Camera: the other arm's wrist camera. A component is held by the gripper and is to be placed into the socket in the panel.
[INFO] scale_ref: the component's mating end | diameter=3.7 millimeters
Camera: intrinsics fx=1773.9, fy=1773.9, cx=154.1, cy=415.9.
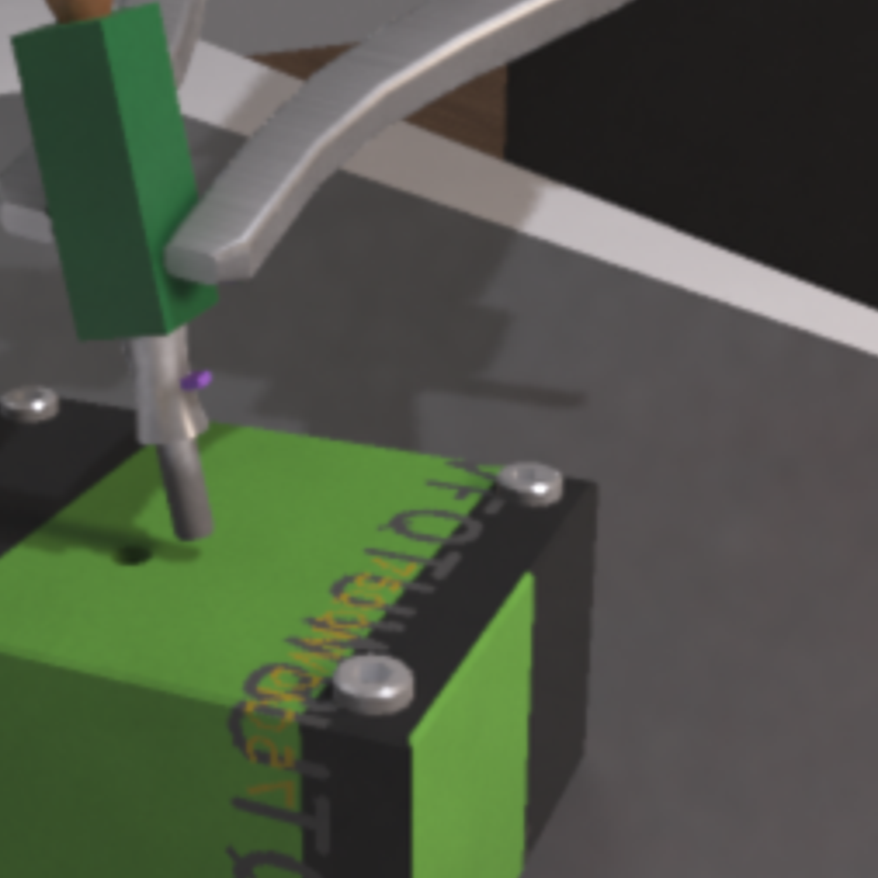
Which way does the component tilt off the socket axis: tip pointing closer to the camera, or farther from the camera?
Closer
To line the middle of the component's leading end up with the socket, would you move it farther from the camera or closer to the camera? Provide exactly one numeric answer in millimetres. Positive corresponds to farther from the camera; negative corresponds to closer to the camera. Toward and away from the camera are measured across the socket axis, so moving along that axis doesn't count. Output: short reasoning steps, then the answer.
Tip at [194, 533], socket at [131, 556]
Gap along the axis ≈ 2.4 mm
Pushed straight in, it lands at [195, 556]
Its miss has a component of 3.8 px closer to the camera
Scale that way ≈ 4.82 px/mm
Offset = 3.8 / 4.82 = 0.8 mm
Final answer: 0.8
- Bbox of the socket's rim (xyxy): [110, 546, 152, 565]
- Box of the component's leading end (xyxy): [175, 525, 214, 541]
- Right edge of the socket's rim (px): [152, 555]
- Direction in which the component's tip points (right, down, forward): [0.20, 0.94, 0.28]
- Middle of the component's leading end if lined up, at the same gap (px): [129, 532]
